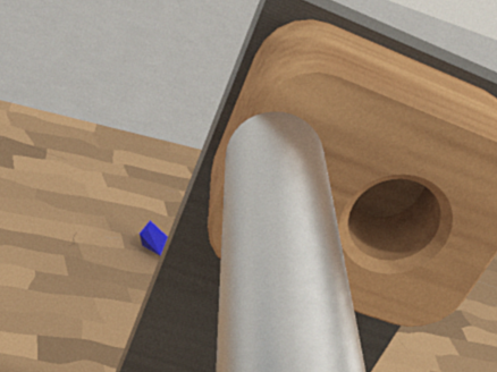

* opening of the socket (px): (395,226)
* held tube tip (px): (274,160)
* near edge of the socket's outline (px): (391,184)
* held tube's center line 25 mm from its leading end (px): (279,220)
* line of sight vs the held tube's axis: 22°
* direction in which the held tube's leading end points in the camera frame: [-0.02, -0.61, 0.79]
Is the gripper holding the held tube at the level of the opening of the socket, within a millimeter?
yes
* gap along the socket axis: 0.8 mm
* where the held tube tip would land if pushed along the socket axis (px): (274,158)
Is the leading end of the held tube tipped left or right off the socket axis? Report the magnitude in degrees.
1° left
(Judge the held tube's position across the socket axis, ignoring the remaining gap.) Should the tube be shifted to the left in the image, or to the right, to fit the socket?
It should be shifted to the right.
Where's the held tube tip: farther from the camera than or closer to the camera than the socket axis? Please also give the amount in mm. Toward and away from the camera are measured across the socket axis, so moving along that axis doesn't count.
19.4 mm closer
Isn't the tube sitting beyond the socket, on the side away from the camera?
No
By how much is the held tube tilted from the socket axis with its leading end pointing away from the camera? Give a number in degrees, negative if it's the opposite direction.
4
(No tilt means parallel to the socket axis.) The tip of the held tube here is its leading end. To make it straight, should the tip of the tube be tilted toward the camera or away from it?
The tip should be tilted 4° toward the camera.
